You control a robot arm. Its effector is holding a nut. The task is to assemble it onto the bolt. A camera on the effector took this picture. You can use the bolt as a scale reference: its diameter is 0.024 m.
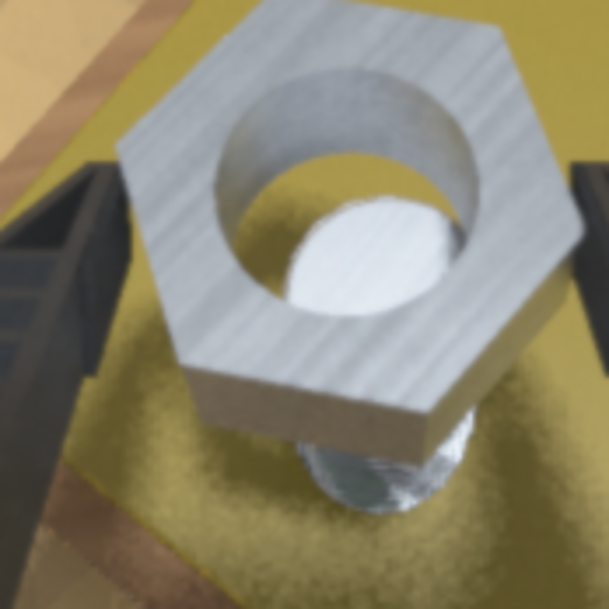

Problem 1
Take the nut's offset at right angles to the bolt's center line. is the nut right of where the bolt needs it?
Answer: no
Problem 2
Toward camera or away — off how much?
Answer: 1.6 mm away from the camera.
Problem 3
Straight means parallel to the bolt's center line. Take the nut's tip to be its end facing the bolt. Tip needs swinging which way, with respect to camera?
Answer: Away from the camera.
